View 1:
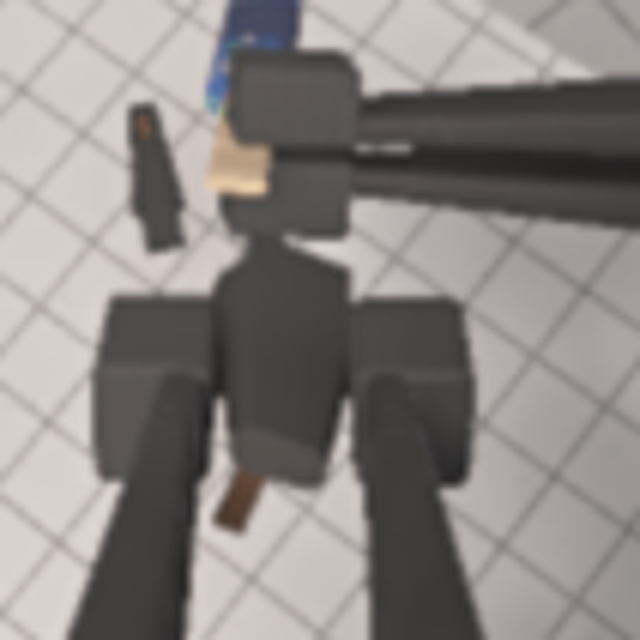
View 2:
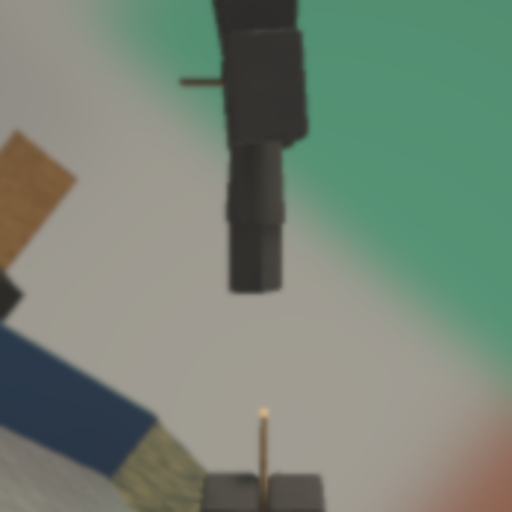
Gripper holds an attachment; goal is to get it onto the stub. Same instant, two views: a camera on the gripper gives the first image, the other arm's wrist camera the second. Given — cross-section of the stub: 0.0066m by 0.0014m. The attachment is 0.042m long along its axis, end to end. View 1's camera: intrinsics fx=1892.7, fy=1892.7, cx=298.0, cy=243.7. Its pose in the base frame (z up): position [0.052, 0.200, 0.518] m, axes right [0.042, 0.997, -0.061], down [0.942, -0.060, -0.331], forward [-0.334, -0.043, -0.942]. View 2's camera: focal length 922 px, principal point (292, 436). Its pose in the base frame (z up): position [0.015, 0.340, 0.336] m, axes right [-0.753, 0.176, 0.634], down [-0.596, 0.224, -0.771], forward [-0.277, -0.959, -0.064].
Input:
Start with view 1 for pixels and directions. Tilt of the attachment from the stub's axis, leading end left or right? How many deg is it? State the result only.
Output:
0°
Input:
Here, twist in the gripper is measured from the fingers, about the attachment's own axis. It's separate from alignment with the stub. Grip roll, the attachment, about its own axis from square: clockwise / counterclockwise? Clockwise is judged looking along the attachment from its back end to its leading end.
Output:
clockwise
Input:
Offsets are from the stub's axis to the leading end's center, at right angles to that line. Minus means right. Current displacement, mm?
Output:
-7 mm
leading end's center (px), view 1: (290, 271)
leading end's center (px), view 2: (255, 291)
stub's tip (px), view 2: (263, 412)
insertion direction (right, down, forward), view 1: [0.02, -0.34, 0.94]
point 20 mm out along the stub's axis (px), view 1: (224, 247)
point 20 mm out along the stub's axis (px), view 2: (264, 296)
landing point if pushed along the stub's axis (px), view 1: (295, 203)
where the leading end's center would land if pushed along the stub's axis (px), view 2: (254, 420)
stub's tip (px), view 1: (234, 185)
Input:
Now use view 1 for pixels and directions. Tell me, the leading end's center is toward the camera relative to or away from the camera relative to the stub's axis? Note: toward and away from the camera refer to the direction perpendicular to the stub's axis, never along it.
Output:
away
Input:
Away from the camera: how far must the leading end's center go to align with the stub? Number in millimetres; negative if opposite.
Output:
-1
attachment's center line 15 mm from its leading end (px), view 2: (256, 195)
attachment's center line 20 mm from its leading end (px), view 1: (285, 350)
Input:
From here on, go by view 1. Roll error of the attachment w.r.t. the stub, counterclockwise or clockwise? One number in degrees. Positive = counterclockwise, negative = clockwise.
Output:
-19
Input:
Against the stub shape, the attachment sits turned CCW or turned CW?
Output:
CW
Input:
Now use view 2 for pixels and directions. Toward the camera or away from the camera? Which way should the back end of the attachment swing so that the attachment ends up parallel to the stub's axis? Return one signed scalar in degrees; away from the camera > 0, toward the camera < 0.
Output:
0
